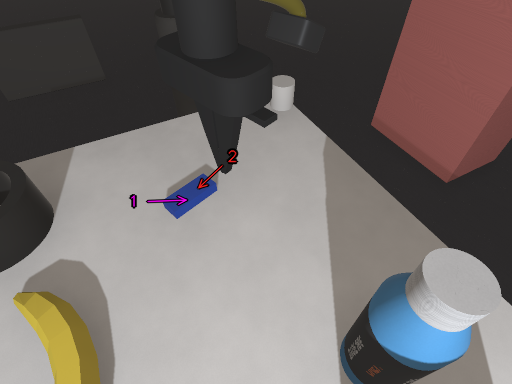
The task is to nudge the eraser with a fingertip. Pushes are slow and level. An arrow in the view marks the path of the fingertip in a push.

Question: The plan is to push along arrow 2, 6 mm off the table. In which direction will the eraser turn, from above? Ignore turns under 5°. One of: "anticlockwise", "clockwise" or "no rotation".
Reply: no rotation
